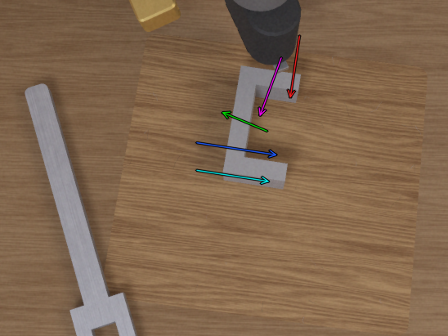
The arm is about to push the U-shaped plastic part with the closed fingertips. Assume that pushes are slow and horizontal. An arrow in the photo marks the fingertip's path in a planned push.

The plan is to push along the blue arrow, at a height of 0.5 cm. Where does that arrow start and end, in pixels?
From (196, 142) to (275, 154)

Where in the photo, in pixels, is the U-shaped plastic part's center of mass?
(254, 126)

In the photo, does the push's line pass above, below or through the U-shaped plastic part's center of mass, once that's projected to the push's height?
Below it

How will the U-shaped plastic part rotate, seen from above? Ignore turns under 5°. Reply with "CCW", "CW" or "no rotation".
CCW
